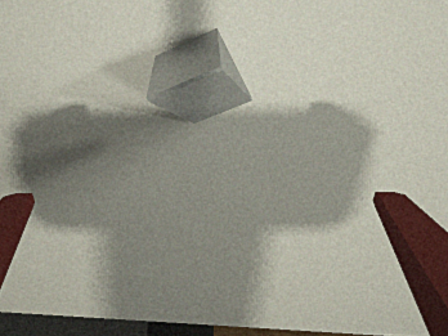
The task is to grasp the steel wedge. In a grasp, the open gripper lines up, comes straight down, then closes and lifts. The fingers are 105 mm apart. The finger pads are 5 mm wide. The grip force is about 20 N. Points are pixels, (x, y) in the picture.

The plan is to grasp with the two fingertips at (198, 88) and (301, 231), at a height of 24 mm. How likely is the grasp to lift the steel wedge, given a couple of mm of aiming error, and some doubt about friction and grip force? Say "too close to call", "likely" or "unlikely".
unlikely
